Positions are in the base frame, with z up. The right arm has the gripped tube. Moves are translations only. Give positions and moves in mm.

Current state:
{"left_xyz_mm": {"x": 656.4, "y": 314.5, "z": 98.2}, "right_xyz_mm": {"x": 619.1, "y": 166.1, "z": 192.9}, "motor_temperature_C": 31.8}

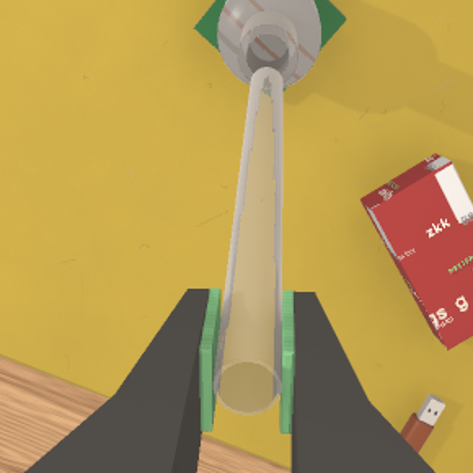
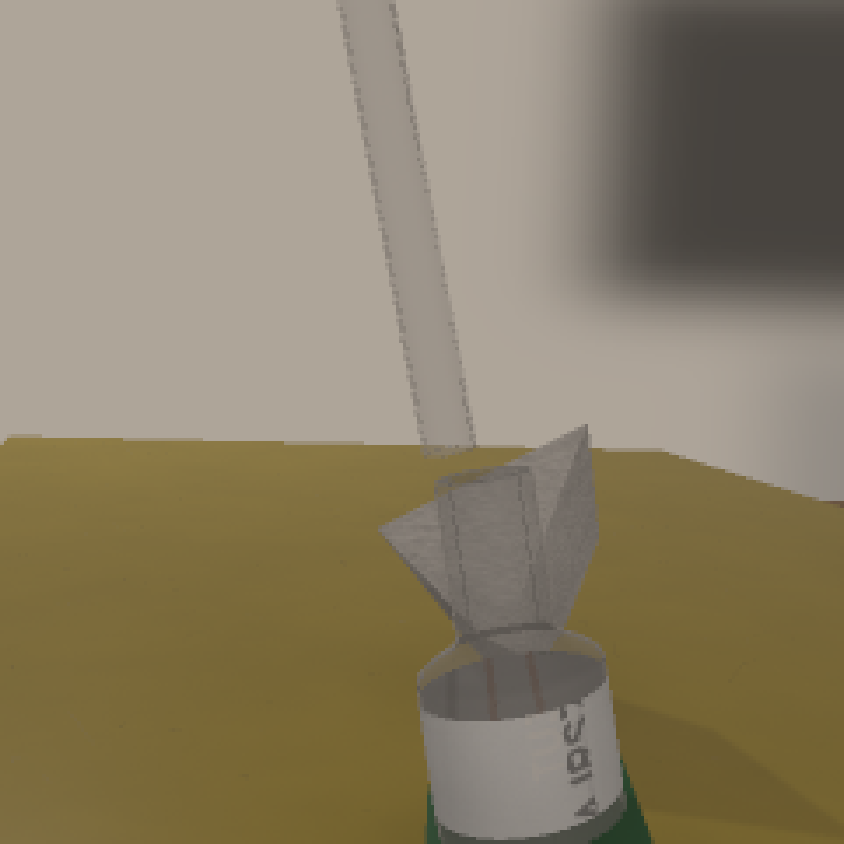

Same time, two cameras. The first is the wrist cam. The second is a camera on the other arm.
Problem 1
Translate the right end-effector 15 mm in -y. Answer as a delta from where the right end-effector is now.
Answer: {"x": 0.0, "y": -15.0, "z": 0.0}
